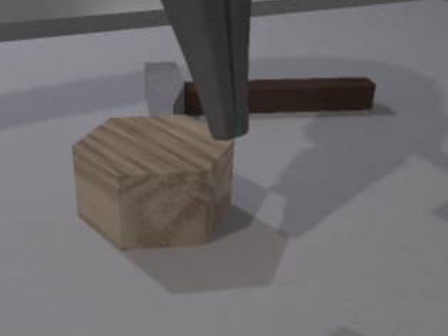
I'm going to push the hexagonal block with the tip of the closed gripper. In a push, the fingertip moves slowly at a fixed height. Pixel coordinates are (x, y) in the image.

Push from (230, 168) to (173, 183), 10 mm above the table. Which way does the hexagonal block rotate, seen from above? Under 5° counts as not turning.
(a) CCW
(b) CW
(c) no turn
a
